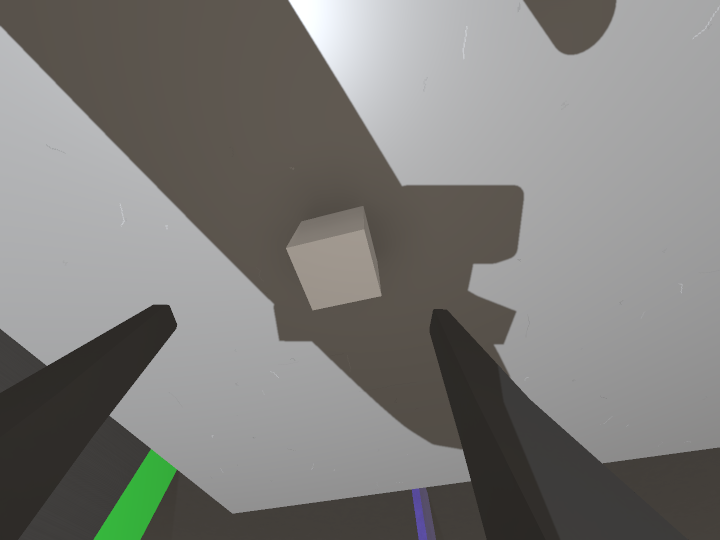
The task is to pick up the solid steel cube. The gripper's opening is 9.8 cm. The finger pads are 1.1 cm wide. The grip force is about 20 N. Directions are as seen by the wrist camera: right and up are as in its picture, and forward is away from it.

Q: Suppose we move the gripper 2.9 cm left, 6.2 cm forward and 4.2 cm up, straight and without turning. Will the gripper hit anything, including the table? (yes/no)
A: yes
